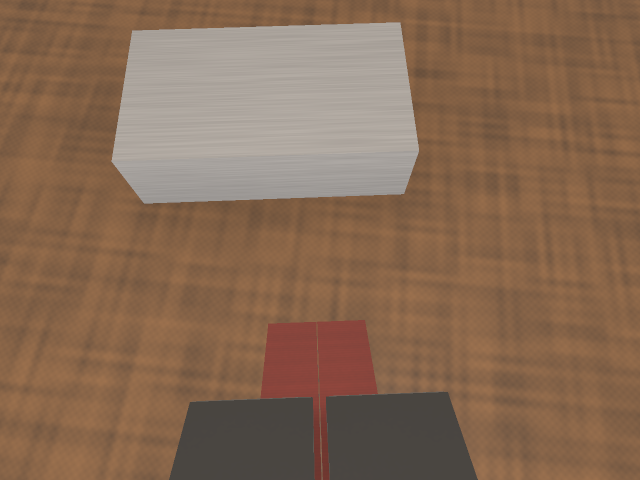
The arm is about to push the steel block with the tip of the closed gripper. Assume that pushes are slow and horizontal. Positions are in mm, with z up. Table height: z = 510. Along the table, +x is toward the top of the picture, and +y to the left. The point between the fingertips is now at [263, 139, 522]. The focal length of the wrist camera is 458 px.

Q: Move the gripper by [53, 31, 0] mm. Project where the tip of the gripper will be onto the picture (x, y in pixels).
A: [204, 144]

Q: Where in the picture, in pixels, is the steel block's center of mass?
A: [270, 113]

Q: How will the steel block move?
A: It slides, and turns clockwise by about 15° (seen from above).
